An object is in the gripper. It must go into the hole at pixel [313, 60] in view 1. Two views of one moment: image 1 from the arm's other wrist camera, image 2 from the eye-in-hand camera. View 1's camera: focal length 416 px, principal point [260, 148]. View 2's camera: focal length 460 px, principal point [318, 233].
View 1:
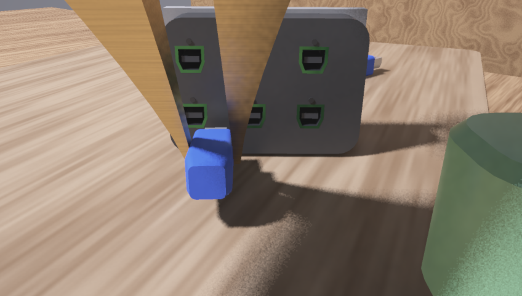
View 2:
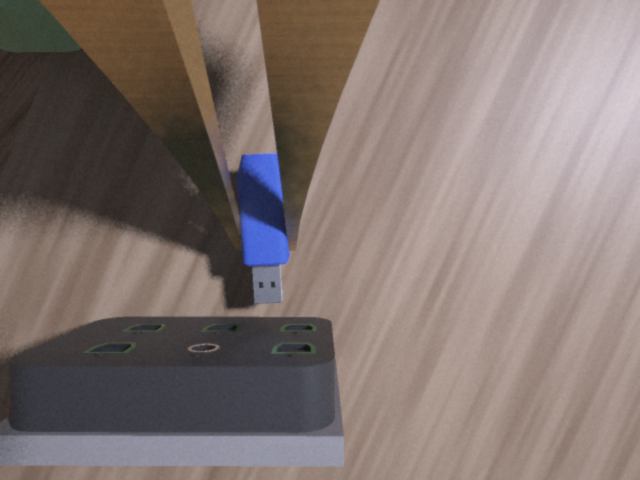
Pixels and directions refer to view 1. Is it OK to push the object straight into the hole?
No. Swing the object's rear end 3 degrees left and 6 degrees to the far side, pivoting on its tip. Move the object 36.2 mm right and 26.0 mm to the near side. Then guide it straight in.
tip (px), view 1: [216, 136]
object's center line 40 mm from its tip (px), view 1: [208, 177]
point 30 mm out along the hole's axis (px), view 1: [325, 82]
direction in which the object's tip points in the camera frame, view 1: [-0.04, -0.31, 0.95]
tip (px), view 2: [269, 300]
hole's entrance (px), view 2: [113, 347]
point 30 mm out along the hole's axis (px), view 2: [111, 225]
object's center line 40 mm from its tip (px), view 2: [261, 167]
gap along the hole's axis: 7.2 mm
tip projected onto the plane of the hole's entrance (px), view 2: [269, 323]
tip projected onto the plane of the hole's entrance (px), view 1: [218, 129]
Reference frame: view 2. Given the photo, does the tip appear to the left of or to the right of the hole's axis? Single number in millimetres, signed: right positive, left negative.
41.2
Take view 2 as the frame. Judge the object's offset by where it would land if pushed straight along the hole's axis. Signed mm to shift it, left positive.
41.2 mm
